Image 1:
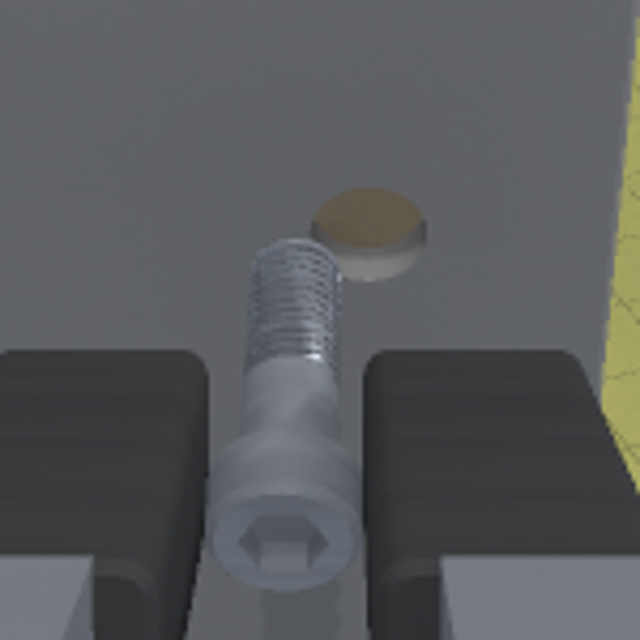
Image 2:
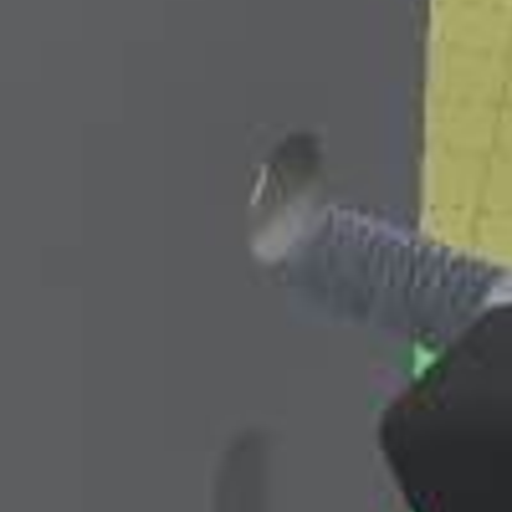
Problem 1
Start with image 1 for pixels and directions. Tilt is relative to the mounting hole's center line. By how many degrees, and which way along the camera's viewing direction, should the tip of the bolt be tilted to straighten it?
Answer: 2° away from the camera
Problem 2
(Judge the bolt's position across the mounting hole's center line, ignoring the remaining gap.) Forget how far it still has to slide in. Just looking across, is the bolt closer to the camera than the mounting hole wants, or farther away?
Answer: closer
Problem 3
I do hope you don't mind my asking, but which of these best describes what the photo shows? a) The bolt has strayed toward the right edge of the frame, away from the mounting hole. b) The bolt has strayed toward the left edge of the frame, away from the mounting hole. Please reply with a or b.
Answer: b
